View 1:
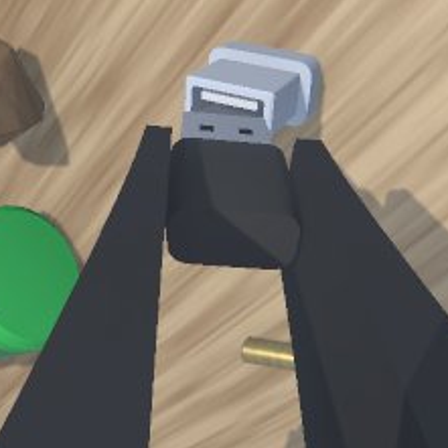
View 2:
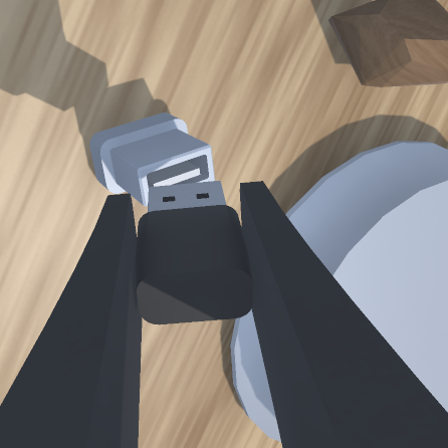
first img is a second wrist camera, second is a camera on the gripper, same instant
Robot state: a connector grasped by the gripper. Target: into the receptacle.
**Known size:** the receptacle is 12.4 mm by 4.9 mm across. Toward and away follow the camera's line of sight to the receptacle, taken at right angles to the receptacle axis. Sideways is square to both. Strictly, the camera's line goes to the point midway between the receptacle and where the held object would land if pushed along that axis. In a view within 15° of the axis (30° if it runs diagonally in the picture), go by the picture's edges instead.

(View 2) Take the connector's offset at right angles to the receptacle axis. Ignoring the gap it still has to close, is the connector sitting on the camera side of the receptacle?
Yes

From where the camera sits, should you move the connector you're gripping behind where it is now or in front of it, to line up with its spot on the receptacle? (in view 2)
Behind

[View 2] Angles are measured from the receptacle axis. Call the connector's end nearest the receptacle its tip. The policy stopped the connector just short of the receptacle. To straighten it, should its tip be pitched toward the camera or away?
Its tip should be pitched toward the camera.

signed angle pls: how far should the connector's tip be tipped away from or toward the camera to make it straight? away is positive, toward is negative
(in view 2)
-20.1°

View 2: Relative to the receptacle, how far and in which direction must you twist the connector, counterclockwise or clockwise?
Twist it 2.7° counterclockwise.

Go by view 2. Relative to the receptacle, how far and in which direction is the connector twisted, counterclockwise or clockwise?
It's twisted 2.7° clockwise.

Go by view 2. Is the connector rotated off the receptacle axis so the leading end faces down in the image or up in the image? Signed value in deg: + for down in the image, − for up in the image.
-18.4

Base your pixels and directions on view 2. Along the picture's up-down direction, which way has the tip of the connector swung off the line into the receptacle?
Upward

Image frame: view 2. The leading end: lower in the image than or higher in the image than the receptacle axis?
lower

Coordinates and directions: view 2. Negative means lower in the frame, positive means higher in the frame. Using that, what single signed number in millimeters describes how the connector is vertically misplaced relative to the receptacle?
-2 mm

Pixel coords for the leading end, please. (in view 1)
[222, 128]

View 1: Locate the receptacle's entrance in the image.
[226, 107]

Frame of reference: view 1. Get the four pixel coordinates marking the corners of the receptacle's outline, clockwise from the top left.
[192, 85], [264, 100], [261, 130], [190, 114]

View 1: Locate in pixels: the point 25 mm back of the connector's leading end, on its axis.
[231, 217]

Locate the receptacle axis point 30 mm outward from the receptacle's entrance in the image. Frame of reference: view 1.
[123, 178]

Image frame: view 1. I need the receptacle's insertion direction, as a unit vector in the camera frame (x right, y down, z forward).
[0.46, -0.30, 0.84]

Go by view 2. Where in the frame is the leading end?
[185, 195]

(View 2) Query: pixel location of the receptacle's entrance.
[178, 176]

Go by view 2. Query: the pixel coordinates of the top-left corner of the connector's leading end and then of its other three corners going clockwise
[148, 186], [220, 179], [222, 204], [151, 210]

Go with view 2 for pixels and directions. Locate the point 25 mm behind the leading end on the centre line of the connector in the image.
[193, 277]

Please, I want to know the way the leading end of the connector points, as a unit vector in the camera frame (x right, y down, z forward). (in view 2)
[0.01, -0.39, 0.92]

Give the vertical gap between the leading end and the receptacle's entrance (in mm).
8 mm

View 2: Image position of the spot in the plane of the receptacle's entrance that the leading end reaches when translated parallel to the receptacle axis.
[163, 180]

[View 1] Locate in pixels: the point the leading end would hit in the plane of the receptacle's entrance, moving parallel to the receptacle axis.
[244, 112]

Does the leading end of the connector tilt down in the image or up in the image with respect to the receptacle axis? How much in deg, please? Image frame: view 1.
up, 3.0°

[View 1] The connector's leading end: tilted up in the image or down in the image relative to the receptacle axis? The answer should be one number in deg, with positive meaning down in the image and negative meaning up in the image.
-3.0
